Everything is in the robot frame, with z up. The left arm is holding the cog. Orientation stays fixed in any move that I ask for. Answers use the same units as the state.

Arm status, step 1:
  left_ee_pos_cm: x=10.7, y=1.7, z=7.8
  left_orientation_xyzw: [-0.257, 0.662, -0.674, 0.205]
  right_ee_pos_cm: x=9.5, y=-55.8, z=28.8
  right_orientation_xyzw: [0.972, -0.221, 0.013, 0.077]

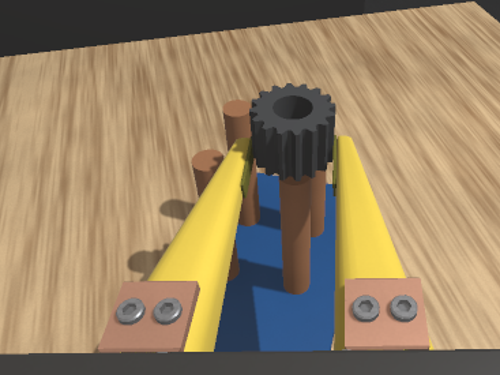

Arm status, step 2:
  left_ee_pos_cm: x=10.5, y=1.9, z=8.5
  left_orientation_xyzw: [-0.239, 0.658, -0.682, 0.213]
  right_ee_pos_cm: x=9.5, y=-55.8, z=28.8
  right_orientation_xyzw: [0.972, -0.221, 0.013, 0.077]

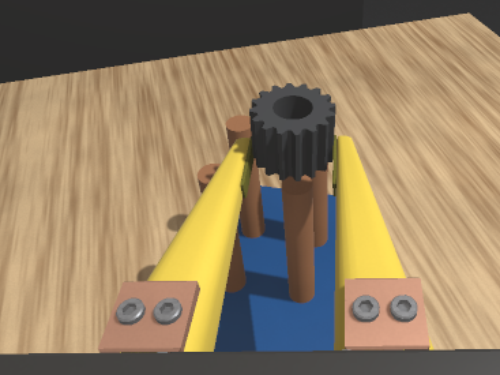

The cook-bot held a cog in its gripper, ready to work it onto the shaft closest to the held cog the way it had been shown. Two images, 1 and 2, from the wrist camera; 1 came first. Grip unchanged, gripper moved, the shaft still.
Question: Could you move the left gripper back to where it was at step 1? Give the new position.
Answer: x=10.7, y=1.7, z=7.8

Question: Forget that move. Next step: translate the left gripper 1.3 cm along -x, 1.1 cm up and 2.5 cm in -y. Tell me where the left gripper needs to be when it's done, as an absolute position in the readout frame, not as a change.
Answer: x=9.2, y=-0.6, z=9.6
